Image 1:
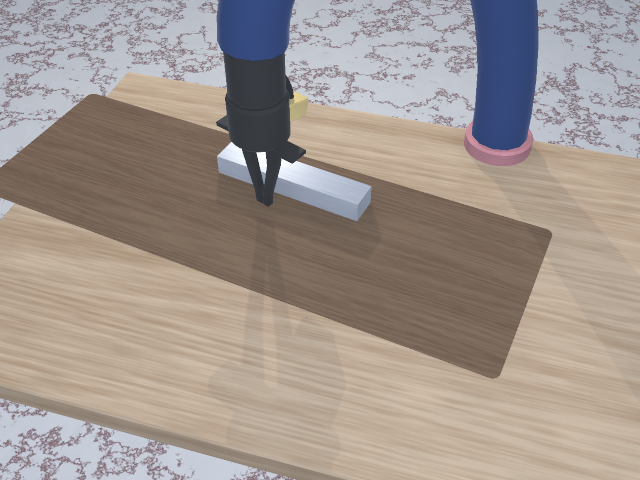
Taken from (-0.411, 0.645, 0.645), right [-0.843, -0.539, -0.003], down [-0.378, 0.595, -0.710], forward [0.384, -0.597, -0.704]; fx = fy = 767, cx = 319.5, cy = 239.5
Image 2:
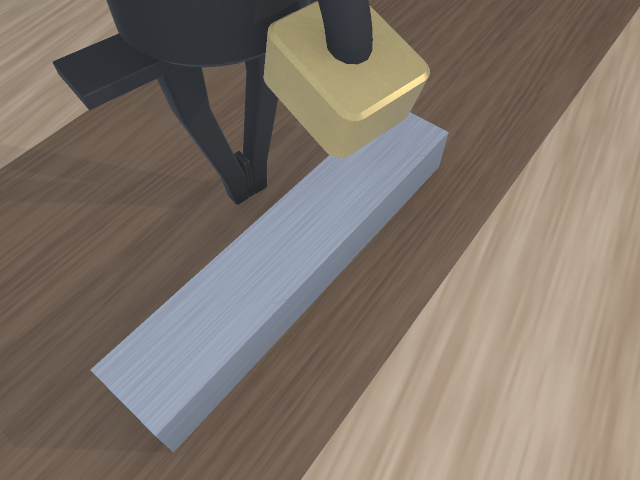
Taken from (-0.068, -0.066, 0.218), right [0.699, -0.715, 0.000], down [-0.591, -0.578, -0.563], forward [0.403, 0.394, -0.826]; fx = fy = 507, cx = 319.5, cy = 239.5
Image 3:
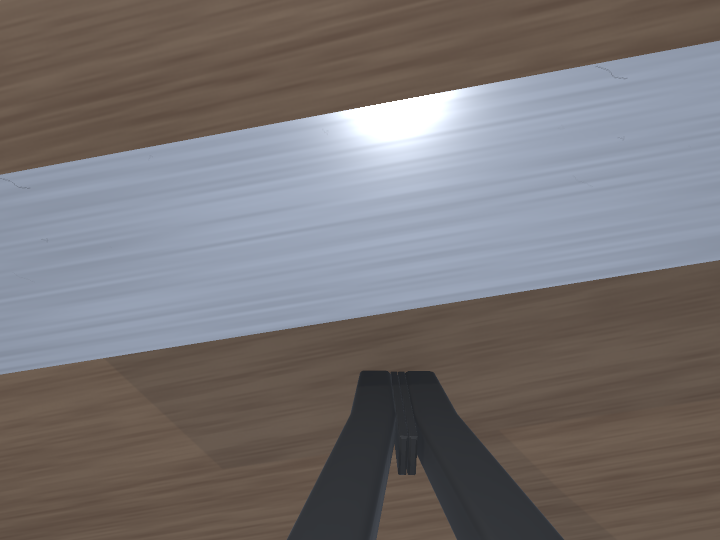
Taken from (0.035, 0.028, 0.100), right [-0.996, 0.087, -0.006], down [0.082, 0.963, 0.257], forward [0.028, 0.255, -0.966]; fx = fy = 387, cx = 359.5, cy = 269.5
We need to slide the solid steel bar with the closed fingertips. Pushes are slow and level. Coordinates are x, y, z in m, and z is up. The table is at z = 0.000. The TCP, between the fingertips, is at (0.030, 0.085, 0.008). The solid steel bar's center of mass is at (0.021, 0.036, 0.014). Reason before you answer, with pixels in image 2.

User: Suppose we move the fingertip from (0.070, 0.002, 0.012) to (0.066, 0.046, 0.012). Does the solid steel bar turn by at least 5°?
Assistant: Center of mass: (298, 248)
Path: (415, 232) to (346, 189)
Looking along the push, its line passes 0.046 m right of the center of mass.
Pushing on the right turns it counterclockwise.
Answer: Yes
